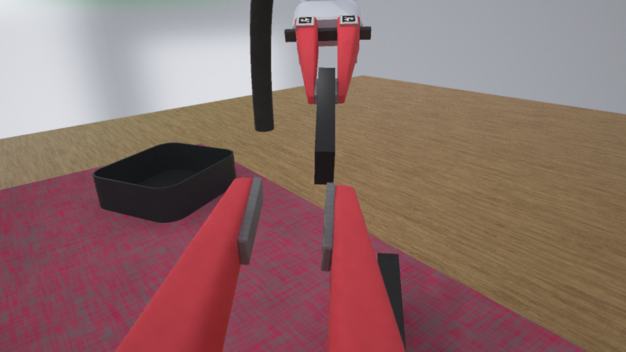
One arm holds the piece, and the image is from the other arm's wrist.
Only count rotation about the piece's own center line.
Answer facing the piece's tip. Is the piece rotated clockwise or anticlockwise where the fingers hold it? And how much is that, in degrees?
clockwise, 3.2 deg

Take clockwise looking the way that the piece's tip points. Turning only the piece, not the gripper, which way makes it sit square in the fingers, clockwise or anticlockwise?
clockwise
